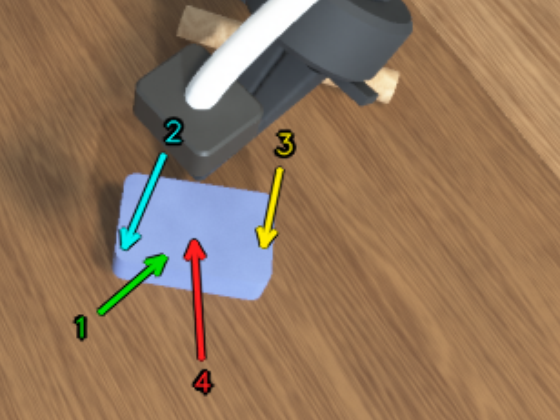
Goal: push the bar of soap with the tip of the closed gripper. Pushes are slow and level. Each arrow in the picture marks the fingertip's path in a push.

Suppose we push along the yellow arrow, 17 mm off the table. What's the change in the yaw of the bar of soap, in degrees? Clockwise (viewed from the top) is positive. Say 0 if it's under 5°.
21
